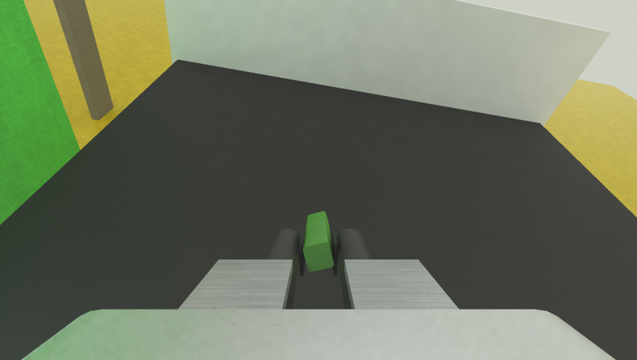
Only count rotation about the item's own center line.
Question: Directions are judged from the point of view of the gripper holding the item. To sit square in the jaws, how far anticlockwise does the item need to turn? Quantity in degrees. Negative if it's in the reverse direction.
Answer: -14

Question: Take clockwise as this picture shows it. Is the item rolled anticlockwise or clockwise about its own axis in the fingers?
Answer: anticlockwise
